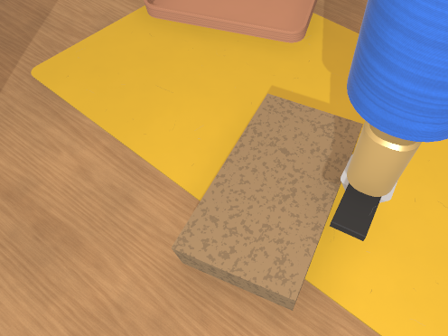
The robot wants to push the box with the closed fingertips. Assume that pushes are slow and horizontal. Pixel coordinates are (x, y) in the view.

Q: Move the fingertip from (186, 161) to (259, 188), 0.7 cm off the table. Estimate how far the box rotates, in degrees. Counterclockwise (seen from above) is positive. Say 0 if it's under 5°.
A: 0
